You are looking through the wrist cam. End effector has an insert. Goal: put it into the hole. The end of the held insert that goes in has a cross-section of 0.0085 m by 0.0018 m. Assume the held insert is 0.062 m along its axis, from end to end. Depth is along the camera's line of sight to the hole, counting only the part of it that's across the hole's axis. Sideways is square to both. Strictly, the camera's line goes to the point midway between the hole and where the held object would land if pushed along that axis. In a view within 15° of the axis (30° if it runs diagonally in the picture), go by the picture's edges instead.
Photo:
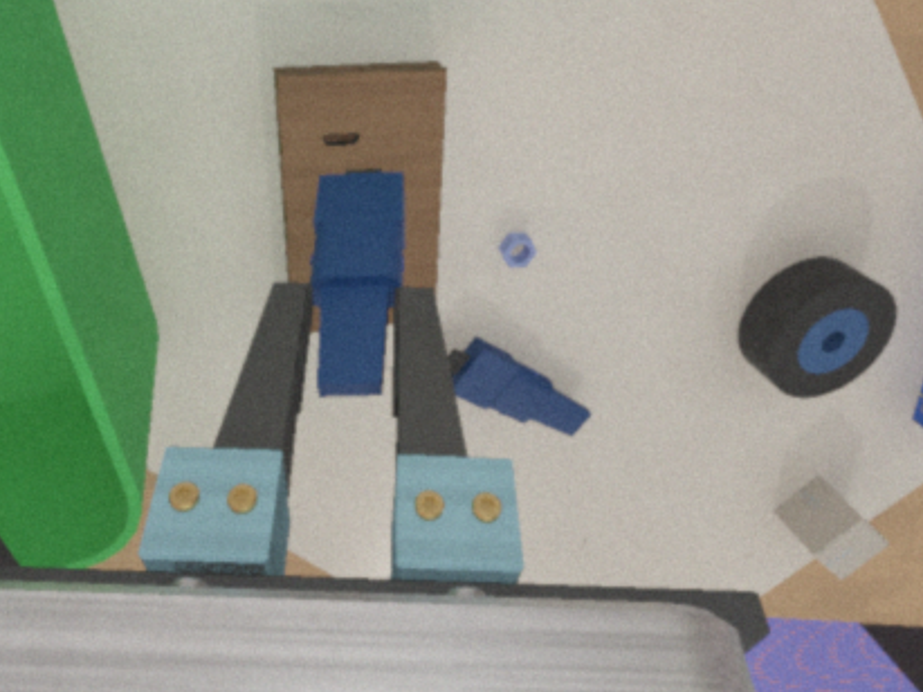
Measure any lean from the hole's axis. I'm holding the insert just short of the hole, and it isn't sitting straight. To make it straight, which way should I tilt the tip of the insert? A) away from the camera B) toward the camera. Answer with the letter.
A
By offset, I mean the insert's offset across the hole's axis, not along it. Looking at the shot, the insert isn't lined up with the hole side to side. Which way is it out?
Right
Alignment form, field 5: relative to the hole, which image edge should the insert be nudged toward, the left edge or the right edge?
Left edge
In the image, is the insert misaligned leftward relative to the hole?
No
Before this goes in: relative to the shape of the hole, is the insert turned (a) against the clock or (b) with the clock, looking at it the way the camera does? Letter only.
a
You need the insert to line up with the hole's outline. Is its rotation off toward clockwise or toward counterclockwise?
It's off toward counterclockwise.
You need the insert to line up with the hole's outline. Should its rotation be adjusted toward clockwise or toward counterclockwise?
It should be adjusted toward clockwise.
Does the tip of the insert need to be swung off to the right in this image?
No.
